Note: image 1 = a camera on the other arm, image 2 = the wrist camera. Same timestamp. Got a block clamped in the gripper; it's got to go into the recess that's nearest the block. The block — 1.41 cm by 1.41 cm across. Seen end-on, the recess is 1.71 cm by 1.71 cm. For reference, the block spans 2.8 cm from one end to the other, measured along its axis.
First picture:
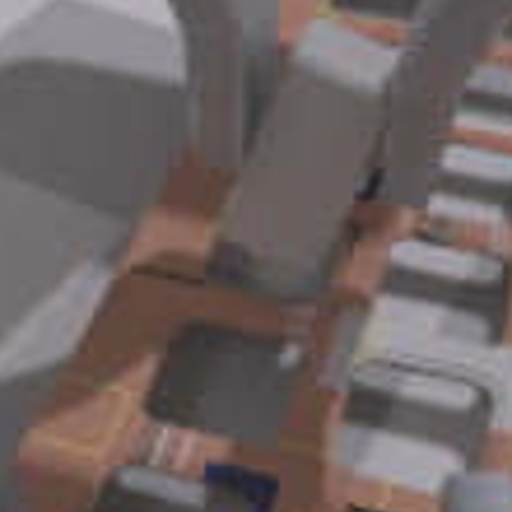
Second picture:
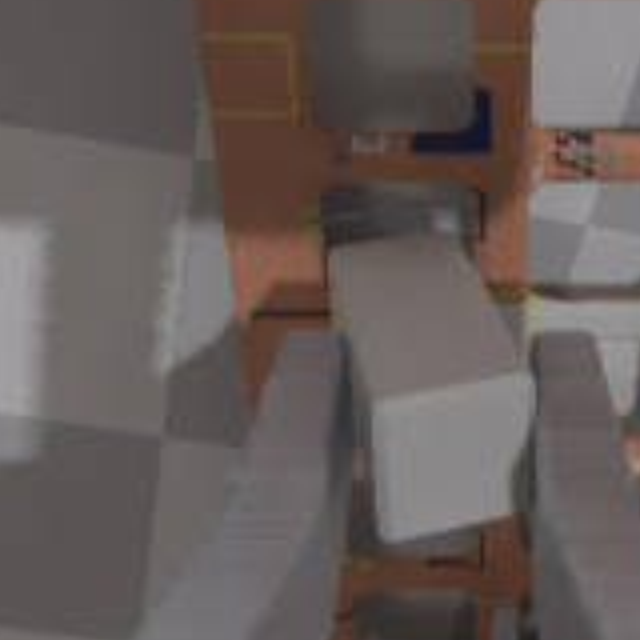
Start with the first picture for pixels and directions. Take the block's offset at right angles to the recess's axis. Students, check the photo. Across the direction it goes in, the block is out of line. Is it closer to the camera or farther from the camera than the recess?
Closer
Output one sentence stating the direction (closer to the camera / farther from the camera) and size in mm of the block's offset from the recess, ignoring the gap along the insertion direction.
The block is 2.2 mm closer to the camera.
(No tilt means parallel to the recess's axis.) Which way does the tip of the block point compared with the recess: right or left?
Left
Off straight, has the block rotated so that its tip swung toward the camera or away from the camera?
Toward the camera
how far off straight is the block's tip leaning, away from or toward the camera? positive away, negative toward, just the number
-8°
